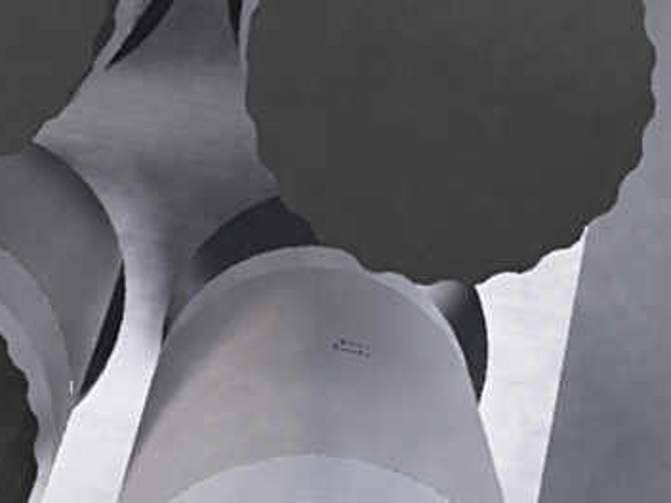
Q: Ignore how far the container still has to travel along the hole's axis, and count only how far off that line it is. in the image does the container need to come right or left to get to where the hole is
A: right
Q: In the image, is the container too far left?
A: Yes
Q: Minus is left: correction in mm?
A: 2 mm
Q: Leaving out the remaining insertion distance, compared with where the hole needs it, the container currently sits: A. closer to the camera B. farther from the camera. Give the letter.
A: A
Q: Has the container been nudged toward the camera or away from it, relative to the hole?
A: Toward it
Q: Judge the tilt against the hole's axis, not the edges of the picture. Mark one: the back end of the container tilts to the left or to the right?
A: left
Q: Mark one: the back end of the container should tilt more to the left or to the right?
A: right
